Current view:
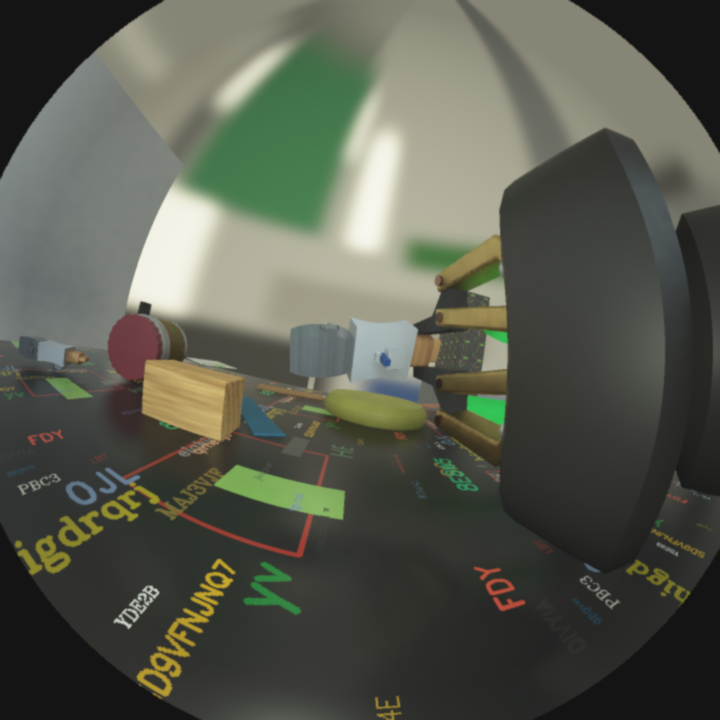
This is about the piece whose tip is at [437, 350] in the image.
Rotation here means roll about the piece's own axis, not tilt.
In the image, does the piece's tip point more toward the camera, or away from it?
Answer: Away

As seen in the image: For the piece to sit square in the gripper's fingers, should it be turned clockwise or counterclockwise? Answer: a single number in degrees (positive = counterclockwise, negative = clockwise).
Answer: 25

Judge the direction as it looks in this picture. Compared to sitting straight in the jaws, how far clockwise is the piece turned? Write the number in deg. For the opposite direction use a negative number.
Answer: 25
